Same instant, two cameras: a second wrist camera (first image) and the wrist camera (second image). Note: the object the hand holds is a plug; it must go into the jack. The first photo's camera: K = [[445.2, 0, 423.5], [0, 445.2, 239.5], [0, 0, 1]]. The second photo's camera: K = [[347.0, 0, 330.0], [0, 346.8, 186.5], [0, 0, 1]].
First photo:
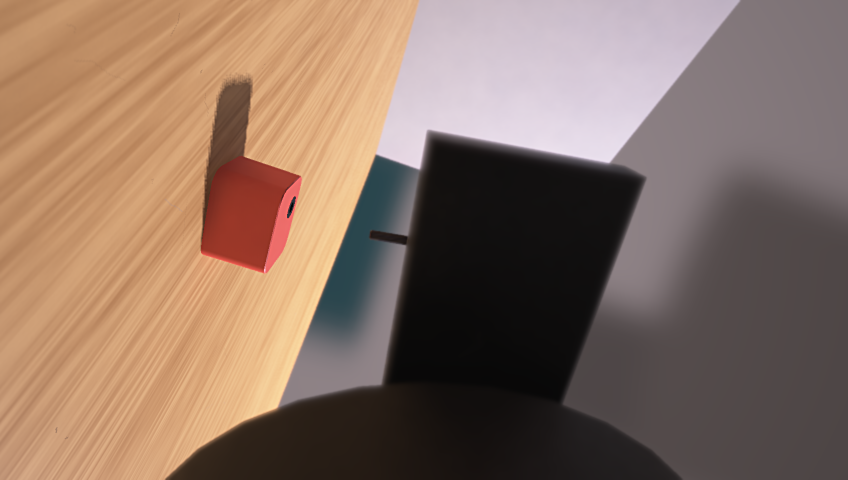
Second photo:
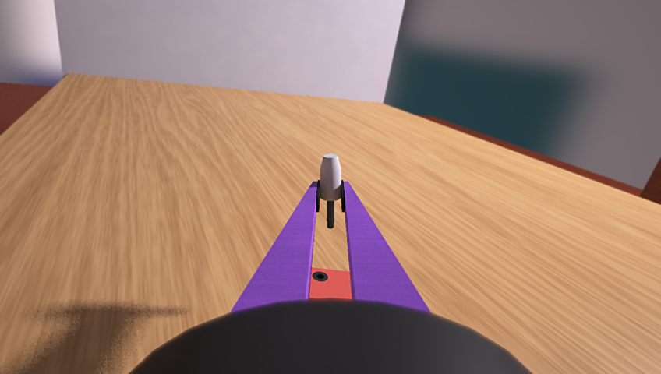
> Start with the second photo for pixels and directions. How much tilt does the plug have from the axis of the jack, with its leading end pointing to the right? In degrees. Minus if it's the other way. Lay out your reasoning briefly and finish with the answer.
Leading end at (330, 227)
30 mm back along its center line: (330, 175)
If it were straight, that would be at (339, 176)
The difference has a component of 9.4 px to the left
At about 1.96 px/mm, that's 9.4 / 1.96 = 4.8 mm
Its back end leans asin(4.8 / 30) = 9° that way, so its leading end points to the right
Answer: 9
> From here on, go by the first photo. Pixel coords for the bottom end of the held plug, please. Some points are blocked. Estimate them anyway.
(369, 234)
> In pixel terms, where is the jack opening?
(291, 207)
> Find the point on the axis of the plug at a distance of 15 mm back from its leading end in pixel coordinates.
(406, 240)
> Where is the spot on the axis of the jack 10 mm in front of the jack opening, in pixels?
(316, 215)
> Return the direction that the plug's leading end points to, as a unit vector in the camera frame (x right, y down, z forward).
[-0.98, -0.17, -0.07]
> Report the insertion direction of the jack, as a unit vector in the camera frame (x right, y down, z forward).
[-0.94, -0.31, -0.11]
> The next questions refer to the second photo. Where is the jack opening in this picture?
(320, 276)
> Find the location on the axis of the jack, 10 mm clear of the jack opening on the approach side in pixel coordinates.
(322, 261)
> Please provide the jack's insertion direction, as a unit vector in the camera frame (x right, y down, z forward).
[-0.16, 0.92, 0.37]
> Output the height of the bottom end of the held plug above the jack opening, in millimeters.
32.2 mm
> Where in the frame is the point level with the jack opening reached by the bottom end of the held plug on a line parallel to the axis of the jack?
(321, 276)
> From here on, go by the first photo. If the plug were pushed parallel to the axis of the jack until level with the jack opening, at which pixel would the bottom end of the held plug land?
(291, 208)
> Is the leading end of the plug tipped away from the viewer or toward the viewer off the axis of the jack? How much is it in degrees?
away, 3°
